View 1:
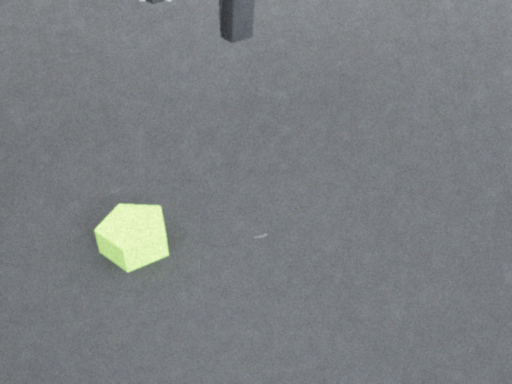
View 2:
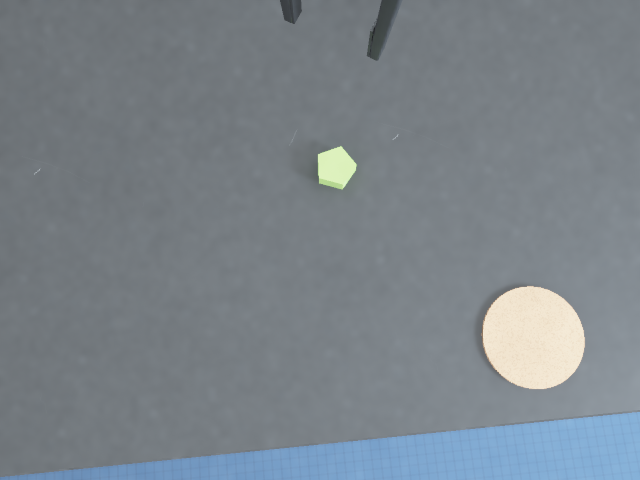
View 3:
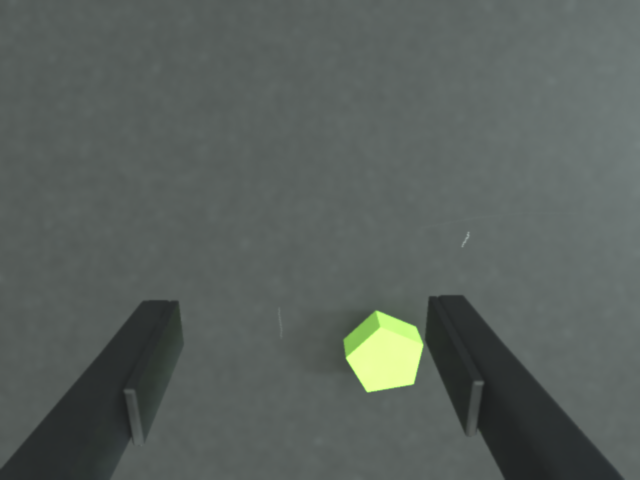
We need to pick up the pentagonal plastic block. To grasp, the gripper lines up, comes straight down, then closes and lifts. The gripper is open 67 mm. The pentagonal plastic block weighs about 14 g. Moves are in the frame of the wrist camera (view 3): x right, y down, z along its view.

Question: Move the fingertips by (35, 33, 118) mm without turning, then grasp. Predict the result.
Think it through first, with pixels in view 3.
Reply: Open fingertips: (315, 346) and (443, 344)
Their height above the table: 5 mm
Way in: clear.
The fingers overlap it by 11 mm from their tips.
Width at the pads: 37 mm
Once gripped, the pads press on it head-on.
Weight: about 14 g
Center of mass: (383, 352), 3 mm horizontally from the middle of where it's gripped
The pads can hold that.
Answer: It's held firmly, and lifts cleanly.

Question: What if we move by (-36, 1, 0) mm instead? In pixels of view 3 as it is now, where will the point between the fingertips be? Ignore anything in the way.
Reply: (174, 324)

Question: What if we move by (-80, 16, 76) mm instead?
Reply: (125, 327)

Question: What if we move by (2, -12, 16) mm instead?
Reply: (313, 272)

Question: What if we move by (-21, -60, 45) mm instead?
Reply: (252, 137)
